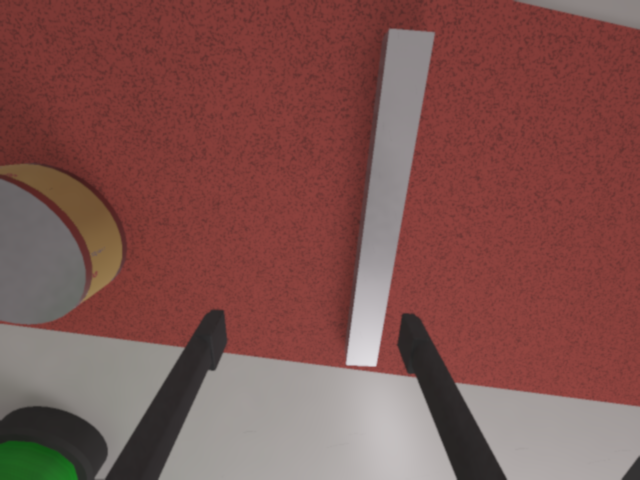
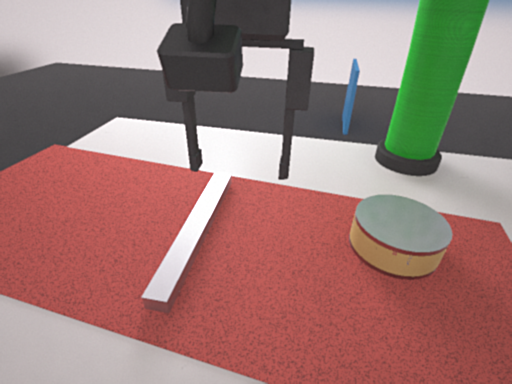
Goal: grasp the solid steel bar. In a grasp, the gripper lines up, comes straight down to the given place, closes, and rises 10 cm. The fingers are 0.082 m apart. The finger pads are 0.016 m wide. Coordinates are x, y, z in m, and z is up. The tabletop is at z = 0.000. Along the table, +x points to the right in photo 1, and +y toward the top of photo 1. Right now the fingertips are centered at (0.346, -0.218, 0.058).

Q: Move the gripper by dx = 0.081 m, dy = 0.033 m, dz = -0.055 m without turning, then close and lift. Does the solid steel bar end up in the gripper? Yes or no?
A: No

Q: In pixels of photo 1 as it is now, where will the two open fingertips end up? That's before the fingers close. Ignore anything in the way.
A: (380, 224) and (512, 227)

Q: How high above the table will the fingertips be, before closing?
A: 0.004 m
